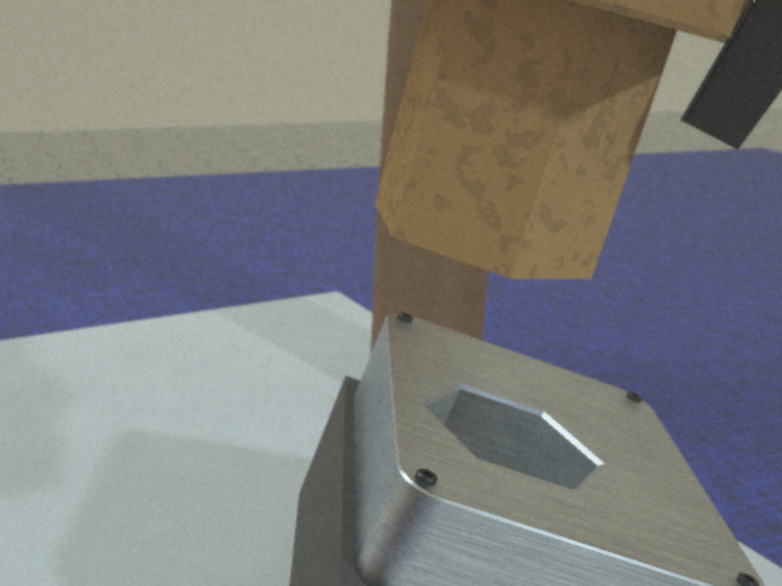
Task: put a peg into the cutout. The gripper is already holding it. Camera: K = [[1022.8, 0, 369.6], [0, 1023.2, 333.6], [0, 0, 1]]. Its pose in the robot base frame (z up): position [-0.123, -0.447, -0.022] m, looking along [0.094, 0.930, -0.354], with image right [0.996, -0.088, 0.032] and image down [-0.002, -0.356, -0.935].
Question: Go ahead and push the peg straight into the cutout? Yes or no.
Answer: No. Swing the peg's tail end 6° to the right, pivoting on its leading end. Twist it 23° anticlockwise, as seen from its tail end. Move the peg 21.4 mm to the right and 35.5 mm further from the camera. Then slide it straight in.
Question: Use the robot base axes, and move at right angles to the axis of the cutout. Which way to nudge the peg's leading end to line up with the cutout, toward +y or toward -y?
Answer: +y
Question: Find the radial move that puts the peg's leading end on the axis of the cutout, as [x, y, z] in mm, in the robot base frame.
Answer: [30.6, 26.3, -9.6]
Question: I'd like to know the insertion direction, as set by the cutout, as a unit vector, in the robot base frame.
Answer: [-0.32, 0.02, -0.95]
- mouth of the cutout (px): (513, 432)
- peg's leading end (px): (479, 239)
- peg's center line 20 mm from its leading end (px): (512, 130)
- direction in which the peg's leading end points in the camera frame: [-0.25, 0.91, 0.34]
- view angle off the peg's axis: 77°
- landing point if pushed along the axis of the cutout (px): (390, 450)
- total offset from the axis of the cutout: 41.5 mm
